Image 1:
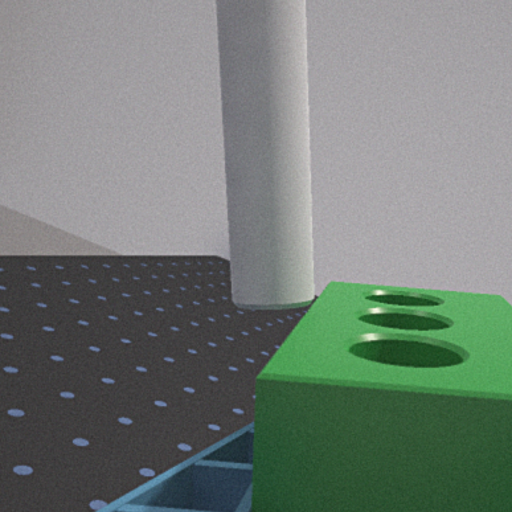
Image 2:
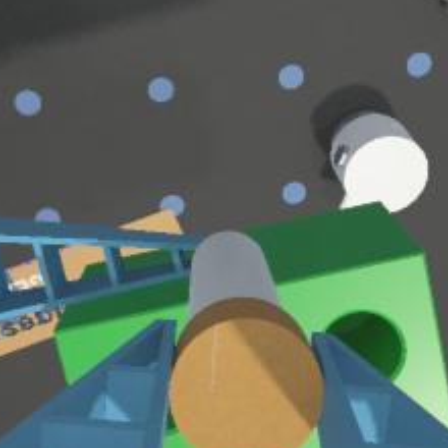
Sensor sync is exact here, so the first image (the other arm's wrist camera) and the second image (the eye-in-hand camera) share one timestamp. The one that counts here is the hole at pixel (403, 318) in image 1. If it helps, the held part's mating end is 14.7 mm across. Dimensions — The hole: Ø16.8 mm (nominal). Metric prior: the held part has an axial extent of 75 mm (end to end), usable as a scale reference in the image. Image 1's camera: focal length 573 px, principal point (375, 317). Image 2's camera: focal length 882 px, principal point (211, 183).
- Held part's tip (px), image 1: (273, 304)
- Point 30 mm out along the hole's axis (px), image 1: (419, 147)
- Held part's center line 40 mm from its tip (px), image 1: (264, 70)
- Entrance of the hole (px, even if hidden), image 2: (257, 374)
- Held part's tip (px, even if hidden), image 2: (228, 266)
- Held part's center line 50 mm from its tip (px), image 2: (238, 335)
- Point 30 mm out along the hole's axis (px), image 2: (265, 445)
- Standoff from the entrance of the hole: 0.8 mm
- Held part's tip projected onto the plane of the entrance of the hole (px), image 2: (228, 265)
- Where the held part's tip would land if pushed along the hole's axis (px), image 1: (273, 308)

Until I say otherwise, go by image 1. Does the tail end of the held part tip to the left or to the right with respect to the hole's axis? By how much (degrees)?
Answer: Left, 5°

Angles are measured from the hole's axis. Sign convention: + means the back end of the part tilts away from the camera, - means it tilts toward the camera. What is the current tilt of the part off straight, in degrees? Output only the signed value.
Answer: +2

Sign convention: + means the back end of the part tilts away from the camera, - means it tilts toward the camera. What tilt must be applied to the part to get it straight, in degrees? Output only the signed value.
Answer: -2

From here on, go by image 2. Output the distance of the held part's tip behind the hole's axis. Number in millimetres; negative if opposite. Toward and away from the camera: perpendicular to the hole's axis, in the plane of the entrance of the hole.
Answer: -23.4
